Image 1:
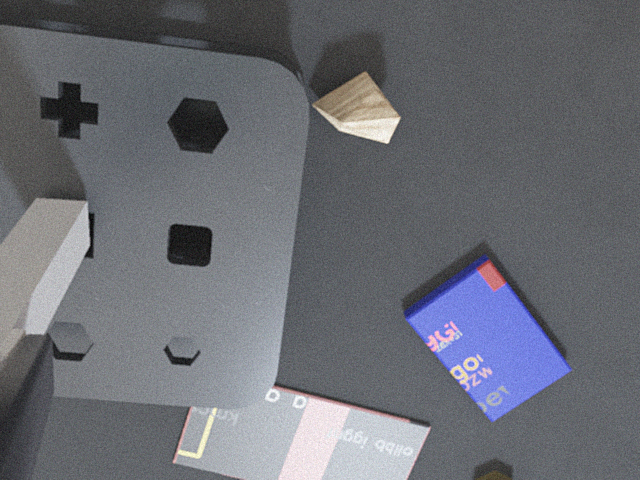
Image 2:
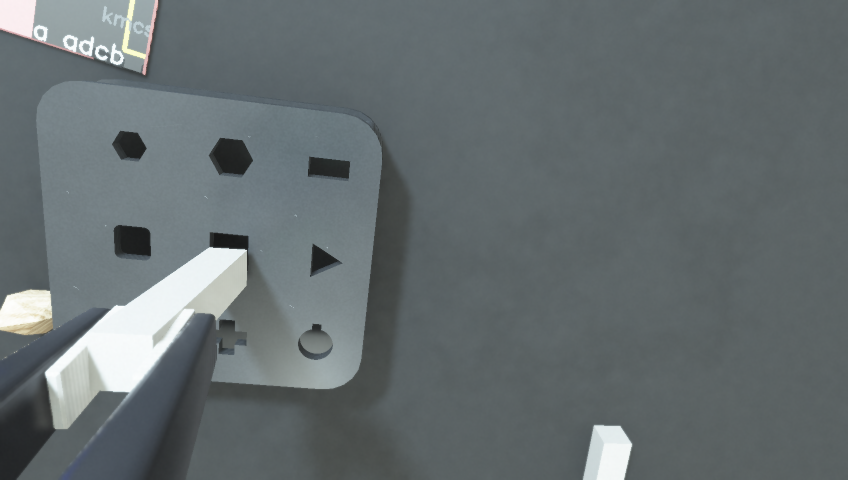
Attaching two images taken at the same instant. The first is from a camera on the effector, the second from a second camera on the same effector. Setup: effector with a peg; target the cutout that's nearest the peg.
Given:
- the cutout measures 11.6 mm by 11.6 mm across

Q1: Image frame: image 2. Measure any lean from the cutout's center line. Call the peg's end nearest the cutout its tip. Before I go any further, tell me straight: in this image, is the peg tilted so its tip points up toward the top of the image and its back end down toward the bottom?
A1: No
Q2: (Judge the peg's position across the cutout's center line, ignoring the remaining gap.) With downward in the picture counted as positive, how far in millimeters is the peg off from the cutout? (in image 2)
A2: +4 mm
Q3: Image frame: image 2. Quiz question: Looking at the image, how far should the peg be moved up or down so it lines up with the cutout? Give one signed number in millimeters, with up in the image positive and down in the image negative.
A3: +4 mm
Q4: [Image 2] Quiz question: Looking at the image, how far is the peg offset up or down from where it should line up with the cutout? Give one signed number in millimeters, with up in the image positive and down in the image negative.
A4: -4 mm
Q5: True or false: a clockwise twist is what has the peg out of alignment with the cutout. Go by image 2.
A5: False
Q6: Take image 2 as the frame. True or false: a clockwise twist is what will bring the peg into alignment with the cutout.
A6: True
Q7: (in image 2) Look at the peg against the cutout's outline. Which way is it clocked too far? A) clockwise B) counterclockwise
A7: B
